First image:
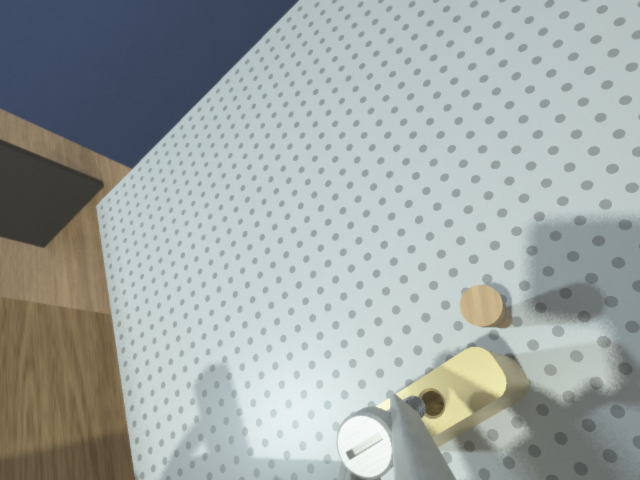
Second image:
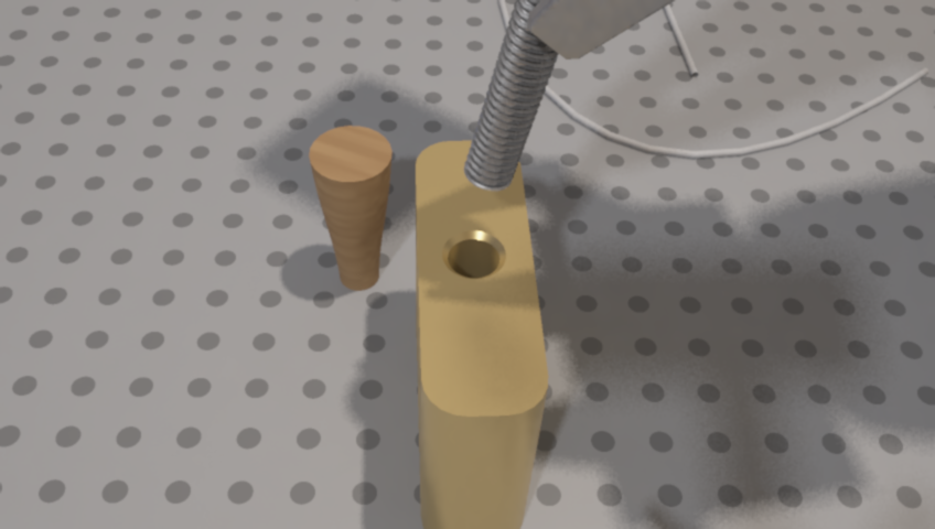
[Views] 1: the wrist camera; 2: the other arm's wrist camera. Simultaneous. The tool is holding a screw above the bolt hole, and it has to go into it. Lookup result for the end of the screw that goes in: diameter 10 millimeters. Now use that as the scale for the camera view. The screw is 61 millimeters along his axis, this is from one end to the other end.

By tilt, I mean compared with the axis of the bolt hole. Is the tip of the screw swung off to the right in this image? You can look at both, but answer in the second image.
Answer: No.
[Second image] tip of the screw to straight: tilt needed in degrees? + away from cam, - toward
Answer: +2.9°
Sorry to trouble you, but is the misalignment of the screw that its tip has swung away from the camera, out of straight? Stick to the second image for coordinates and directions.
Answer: No
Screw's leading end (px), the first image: (414, 407)
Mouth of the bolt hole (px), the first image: (431, 403)
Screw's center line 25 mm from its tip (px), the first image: (397, 420)
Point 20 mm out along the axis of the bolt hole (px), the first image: (414, 403)
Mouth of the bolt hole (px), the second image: (474, 254)
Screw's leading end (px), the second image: (487, 174)
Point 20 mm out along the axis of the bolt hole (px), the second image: (478, 186)
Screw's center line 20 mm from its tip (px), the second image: (515, 92)
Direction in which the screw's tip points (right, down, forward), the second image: [-0.23, 0.66, 0.71]
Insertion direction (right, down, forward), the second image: [-0.04, 0.65, 0.76]
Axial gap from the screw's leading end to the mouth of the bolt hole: 23.1 mm
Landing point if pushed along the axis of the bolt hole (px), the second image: (481, 253)
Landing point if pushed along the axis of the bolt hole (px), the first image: (433, 406)
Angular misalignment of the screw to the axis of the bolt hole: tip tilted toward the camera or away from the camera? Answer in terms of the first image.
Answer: Away
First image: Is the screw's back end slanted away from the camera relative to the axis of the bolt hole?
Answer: No
